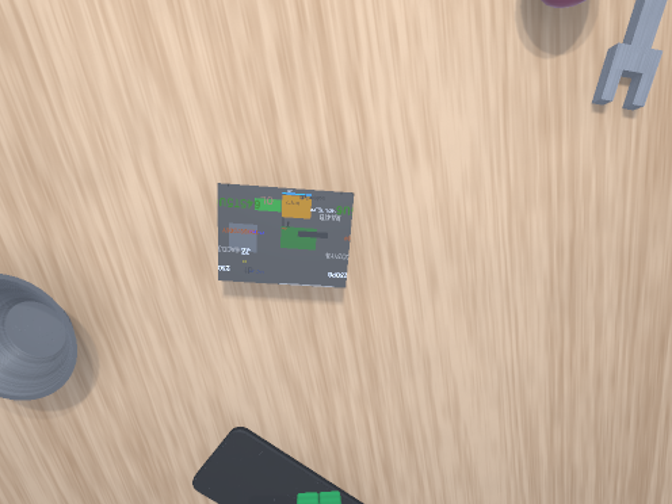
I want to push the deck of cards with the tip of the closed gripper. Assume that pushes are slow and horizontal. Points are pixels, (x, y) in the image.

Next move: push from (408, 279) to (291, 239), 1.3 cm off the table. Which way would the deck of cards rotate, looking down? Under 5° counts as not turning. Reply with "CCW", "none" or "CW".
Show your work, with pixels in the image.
In the image, it goes mostly left.
The center of mass is at (285, 237).
The push's line passes through the center of mass.
Pushing left, through the center of mass, slides it with almost no turn.
Answer: none
